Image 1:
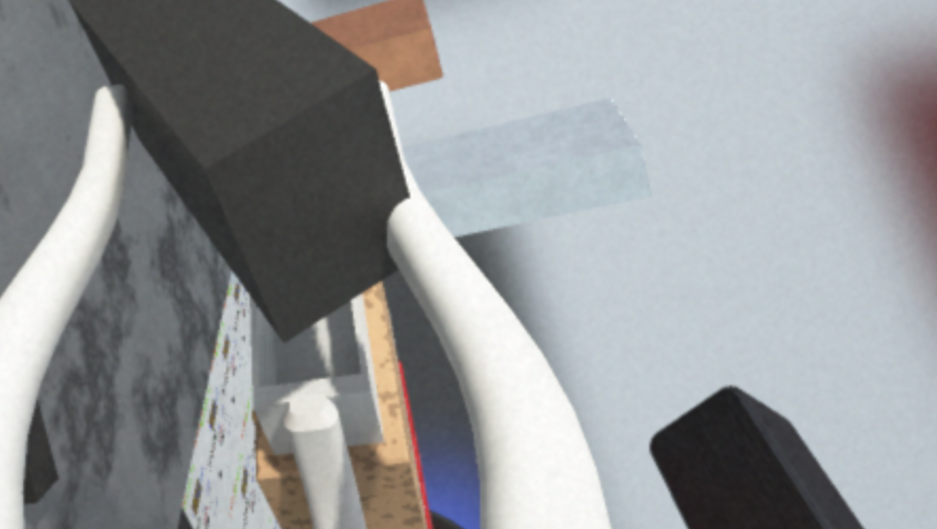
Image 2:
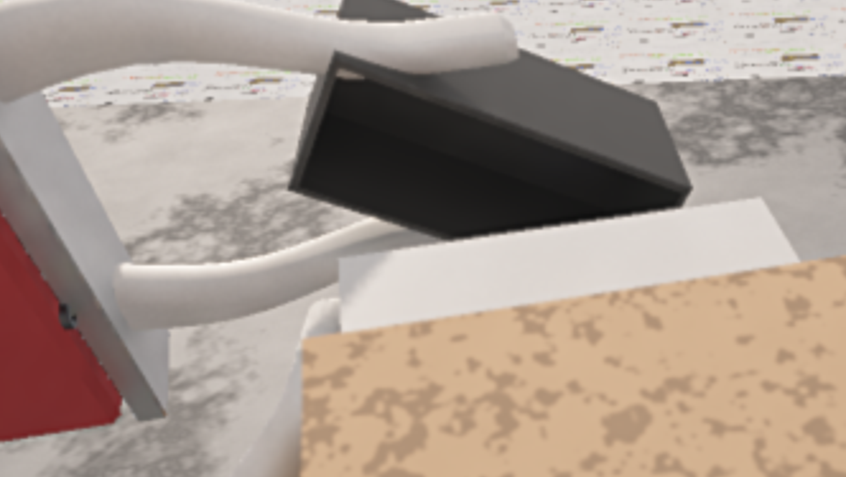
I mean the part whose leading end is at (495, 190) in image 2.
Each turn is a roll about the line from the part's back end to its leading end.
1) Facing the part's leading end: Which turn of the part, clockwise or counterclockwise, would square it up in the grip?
counterclockwise

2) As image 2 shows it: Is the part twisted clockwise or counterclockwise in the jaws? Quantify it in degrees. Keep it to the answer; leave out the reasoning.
clockwise, 26°

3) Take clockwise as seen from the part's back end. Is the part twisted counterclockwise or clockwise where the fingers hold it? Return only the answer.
counterclockwise

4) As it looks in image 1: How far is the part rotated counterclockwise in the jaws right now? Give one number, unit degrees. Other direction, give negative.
26
